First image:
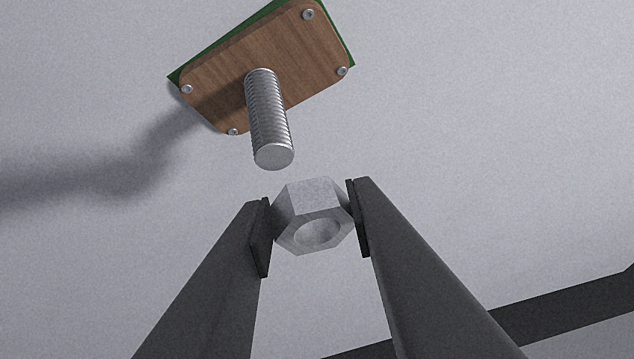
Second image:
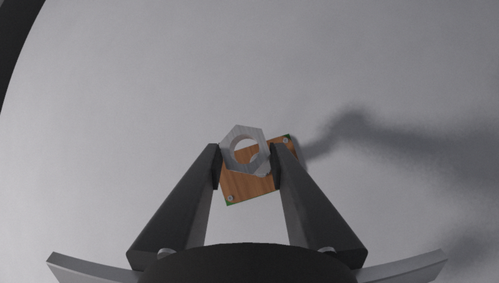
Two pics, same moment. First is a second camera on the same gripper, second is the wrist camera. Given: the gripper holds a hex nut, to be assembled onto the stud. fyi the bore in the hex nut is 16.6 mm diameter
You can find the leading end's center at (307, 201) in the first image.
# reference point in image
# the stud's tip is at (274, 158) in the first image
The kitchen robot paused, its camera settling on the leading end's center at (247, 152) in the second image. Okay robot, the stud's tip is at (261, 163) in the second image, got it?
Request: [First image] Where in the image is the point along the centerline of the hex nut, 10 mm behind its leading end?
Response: (314, 224)
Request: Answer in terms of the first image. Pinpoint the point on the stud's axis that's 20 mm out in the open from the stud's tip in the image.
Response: (282, 200)
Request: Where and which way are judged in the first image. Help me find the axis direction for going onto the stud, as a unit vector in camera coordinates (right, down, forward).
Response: [-0.19, -0.77, 0.61]
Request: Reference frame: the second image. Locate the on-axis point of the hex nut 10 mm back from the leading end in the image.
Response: (245, 149)
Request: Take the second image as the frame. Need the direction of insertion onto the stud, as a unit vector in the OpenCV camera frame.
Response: [0.06, 0.19, 0.98]
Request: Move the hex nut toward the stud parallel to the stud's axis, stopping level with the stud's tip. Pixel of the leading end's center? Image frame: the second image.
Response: (249, 156)
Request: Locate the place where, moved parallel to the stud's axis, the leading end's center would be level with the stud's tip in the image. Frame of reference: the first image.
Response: (297, 161)
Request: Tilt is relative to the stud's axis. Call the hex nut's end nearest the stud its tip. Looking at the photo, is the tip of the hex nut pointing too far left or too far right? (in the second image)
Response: It's pointing too far right.
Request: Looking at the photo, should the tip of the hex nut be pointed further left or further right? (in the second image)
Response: It should be pointed further left.
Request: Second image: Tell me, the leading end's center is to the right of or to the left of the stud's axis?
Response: left
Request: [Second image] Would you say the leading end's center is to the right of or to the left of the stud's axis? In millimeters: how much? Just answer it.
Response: 8.0 mm left
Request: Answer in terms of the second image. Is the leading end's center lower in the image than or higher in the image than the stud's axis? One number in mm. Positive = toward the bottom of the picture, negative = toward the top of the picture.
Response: -5.0
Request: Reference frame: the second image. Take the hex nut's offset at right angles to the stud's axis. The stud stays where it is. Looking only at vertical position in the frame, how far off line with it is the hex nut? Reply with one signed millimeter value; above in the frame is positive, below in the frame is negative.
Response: +5.0 mm
